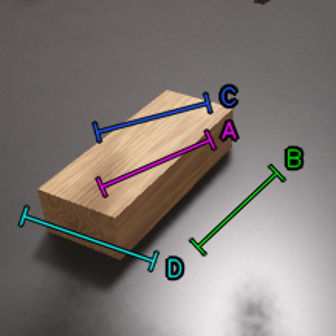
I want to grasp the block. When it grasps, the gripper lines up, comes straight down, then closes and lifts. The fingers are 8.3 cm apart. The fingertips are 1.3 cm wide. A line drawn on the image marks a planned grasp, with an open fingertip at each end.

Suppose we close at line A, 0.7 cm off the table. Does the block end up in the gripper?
No.
